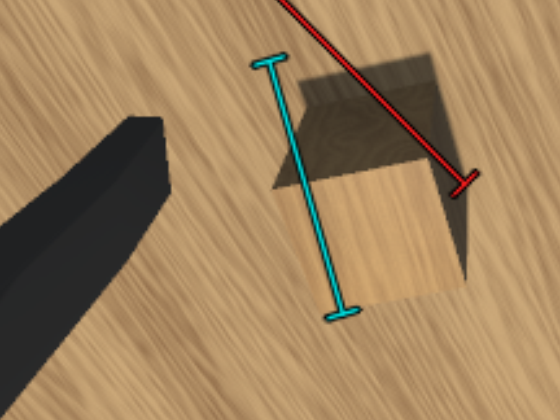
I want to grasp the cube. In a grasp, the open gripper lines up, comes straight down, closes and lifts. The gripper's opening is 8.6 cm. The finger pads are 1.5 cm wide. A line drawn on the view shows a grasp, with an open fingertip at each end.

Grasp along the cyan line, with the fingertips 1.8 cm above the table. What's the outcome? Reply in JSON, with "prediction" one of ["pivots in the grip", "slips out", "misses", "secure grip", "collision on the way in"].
{"prediction": "secure grip"}
